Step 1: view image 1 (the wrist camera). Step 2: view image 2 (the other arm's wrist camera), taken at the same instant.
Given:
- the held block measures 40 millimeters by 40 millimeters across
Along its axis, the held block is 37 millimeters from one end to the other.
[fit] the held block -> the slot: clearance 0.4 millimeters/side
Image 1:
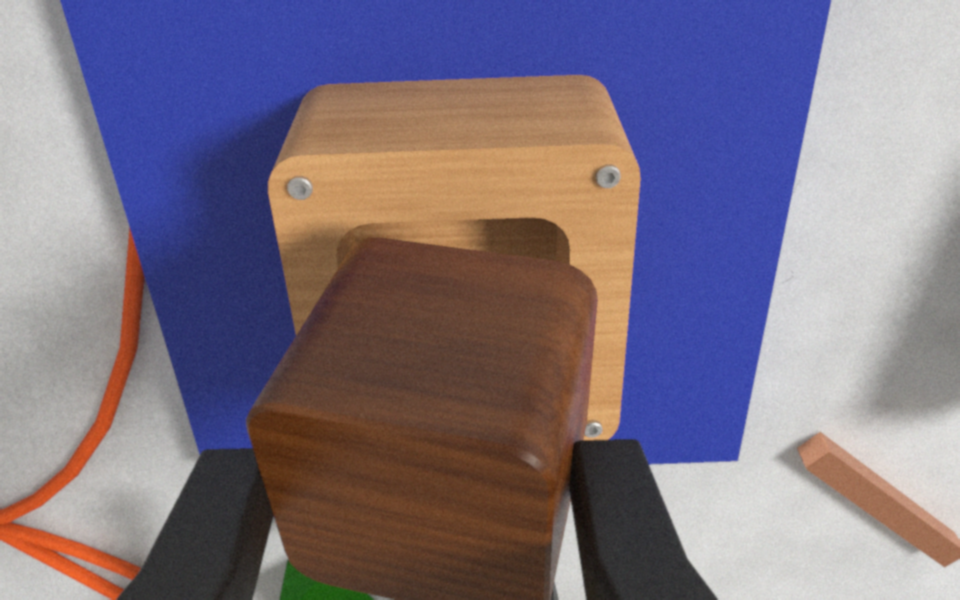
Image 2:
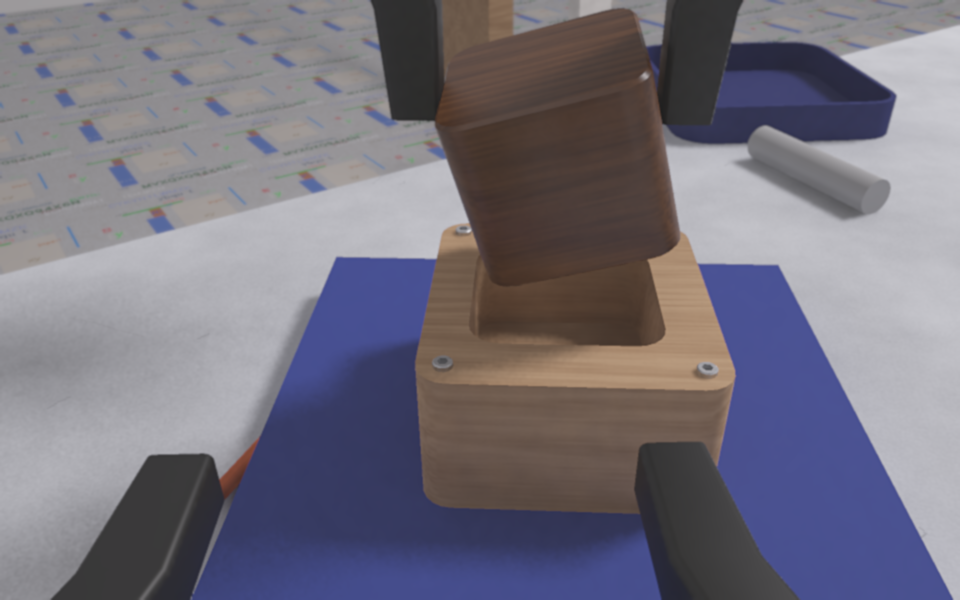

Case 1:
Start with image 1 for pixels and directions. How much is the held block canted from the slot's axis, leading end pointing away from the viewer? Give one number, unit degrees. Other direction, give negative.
-6

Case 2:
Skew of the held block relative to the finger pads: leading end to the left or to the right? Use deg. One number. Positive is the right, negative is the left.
16

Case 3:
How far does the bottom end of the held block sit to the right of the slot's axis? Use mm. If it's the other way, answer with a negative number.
3

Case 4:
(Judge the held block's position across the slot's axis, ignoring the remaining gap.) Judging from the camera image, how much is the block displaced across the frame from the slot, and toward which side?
3 mm toward the right

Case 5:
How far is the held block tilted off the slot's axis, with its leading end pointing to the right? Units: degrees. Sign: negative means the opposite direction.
16

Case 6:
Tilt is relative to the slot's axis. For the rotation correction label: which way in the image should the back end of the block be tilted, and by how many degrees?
Right, 16°

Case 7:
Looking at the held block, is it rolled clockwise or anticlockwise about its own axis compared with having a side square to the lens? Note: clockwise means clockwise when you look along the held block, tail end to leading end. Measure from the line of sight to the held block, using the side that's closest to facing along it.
anticlockwise

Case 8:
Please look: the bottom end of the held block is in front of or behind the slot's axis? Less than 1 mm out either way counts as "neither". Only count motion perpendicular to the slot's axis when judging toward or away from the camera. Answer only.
in front

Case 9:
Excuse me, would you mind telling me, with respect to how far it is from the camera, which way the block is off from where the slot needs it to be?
Too near the camera
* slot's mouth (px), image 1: (456, 317)
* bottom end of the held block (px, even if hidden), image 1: (472, 343)
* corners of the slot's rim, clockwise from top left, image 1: (331, 224), (571, 215), (564, 398), (358, 405)
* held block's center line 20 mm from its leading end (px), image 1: (437, 434)
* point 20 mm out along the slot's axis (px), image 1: (456, 388)
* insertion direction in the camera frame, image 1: [-0.02, -0.56, 0.83]
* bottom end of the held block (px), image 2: (579, 220)
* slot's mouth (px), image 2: (564, 292)
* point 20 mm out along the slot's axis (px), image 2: (568, 210)
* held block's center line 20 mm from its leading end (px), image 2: (558, 139)
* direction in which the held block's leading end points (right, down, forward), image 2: [0.28, 0.76, 0.58]
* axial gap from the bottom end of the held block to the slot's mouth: 15 mm
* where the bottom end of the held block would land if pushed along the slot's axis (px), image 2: (576, 280)
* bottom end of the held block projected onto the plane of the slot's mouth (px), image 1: (471, 293)
